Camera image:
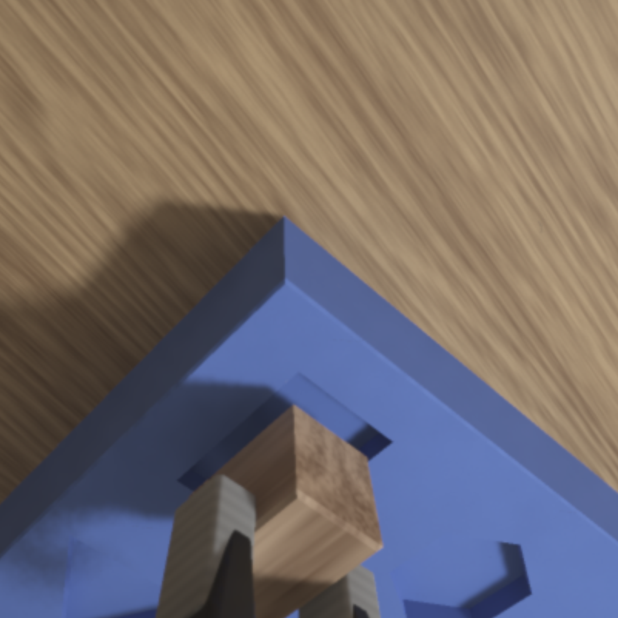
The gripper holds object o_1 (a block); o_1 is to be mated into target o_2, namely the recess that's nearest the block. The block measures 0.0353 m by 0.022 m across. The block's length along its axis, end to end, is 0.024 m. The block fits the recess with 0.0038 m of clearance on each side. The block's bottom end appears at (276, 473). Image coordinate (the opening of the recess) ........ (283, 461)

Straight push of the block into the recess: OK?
Yes. It's lined up and straight, so guide it straight in.
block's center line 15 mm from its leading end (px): (276, 532)
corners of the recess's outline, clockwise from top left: (176, 480), (298, 371), (393, 442), (269, 539)
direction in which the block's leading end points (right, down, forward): [0.00, -0.38, 0.92]
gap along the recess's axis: 4.5 mm
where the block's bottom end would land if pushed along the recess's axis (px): (276, 458)
